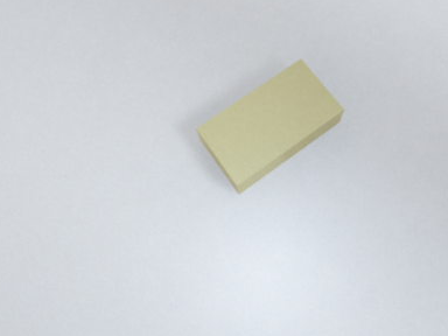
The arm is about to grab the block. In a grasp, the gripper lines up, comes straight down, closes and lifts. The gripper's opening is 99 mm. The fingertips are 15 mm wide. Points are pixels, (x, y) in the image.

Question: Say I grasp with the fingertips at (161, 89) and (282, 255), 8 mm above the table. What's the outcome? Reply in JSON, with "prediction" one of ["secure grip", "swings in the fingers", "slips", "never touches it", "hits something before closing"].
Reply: {"prediction": "secure grip"}
